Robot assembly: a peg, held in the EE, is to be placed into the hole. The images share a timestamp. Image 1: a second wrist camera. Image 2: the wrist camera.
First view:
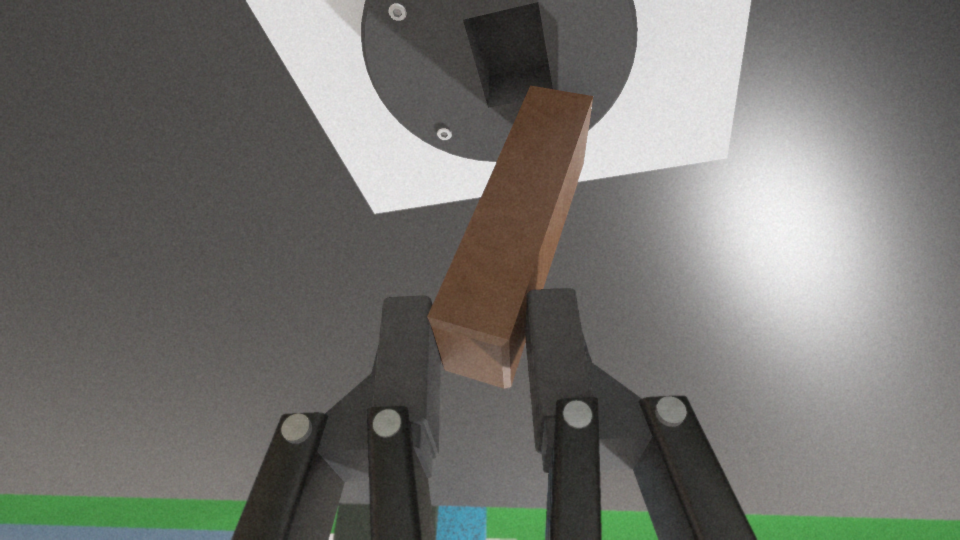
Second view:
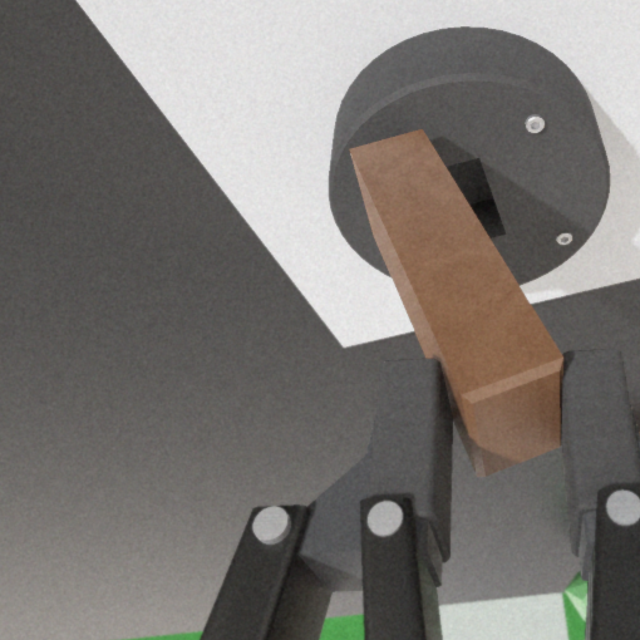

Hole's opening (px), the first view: [511, 59]
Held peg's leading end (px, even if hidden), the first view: [559, 124]
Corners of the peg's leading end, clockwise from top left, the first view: [536, 87], [589, 96], [581, 157], [534, 148]
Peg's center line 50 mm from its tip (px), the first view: [503, 272]
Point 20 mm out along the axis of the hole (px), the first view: [510, 107]
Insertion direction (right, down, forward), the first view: [0.04, -0.80, 0.60]
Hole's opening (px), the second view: [458, 207]
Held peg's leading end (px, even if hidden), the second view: [395, 181]
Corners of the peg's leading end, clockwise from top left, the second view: [354, 149], [416, 132], [430, 210], [375, 227]
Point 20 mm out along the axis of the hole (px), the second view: [462, 264]
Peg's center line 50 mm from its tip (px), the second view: [471, 331]
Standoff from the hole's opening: 6.8 mm
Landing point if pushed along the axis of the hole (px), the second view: [395, 163]
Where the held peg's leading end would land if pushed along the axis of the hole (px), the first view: [558, 108]
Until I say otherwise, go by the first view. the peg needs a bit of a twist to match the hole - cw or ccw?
ccw
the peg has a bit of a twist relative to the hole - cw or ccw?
cw
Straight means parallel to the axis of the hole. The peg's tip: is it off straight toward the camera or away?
Toward, by 2°.
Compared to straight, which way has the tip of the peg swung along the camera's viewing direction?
Toward the camera
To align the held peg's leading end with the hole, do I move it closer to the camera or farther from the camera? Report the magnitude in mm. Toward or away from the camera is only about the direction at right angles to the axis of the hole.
Closer, 16.3 mm
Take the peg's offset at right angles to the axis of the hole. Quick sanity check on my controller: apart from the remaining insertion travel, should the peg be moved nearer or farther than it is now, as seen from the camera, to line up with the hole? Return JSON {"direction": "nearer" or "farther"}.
{"direction": "nearer"}
